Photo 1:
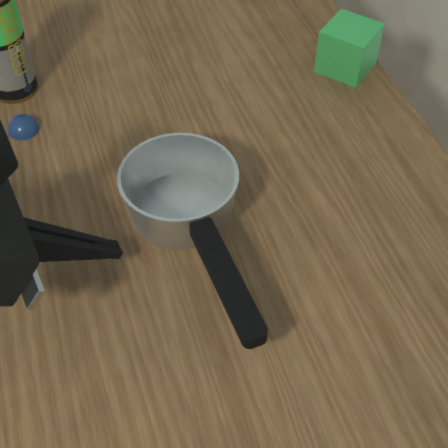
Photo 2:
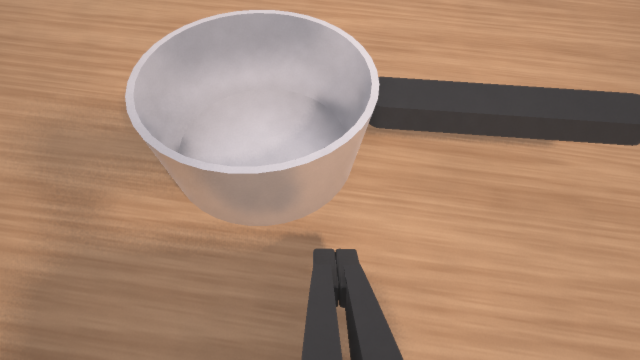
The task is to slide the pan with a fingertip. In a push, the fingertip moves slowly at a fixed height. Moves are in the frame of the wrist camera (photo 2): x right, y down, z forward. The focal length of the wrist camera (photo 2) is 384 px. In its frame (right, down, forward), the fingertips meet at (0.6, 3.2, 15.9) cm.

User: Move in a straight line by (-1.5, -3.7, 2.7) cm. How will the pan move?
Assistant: It slides along with almost no turn.
